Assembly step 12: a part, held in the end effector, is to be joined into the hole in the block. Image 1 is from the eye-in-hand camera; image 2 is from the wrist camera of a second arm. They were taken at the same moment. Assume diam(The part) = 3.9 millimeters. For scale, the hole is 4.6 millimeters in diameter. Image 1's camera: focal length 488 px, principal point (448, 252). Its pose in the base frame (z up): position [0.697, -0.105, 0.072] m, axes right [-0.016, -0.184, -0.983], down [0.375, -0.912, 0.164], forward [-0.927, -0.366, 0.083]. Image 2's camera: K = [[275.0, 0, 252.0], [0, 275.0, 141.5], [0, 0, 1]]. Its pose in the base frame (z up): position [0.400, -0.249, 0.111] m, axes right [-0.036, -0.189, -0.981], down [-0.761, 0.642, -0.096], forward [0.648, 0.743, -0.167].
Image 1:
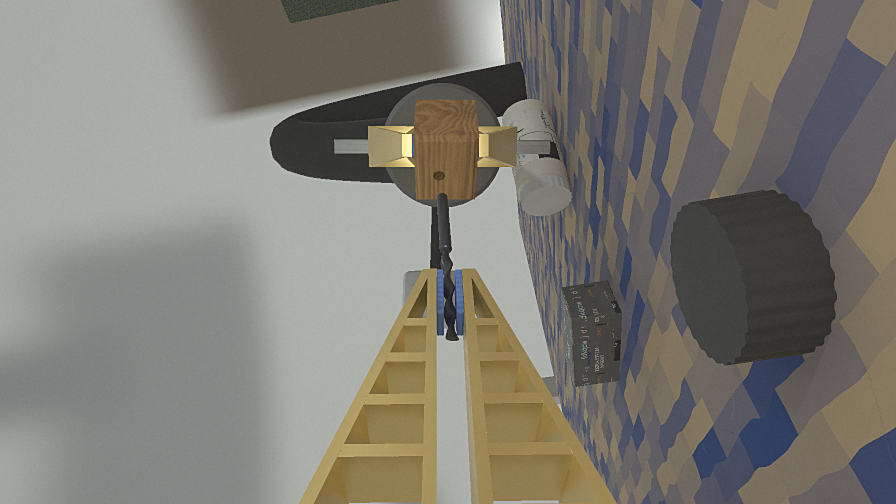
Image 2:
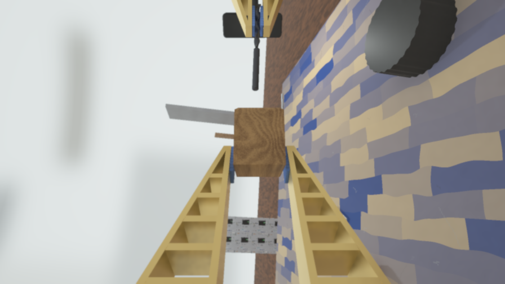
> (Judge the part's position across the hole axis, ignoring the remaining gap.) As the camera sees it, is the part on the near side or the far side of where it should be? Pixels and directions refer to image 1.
the near side

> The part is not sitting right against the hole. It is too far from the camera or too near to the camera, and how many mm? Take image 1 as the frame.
Too near to the camera, by 4 mm.
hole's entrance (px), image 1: (439, 175)
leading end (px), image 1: (442, 196)
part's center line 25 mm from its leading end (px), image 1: (445, 243)
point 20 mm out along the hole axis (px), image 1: (439, 208)
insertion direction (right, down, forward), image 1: [-0.02, -0.70, 0.72]
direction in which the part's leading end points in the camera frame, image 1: [-0.05, -0.69, 0.72]
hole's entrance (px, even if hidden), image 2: (253, 116)
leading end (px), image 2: (255, 89)
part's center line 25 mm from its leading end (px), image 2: (256, 53)
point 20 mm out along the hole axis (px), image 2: (253, 84)
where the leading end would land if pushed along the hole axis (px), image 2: (255, 119)
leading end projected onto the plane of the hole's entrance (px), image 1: (441, 166)

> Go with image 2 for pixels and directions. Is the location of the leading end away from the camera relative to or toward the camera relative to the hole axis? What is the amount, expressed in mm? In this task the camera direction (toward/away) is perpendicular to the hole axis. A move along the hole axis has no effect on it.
4 mm away

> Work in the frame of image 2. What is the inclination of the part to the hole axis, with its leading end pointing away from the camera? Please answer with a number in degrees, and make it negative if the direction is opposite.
0
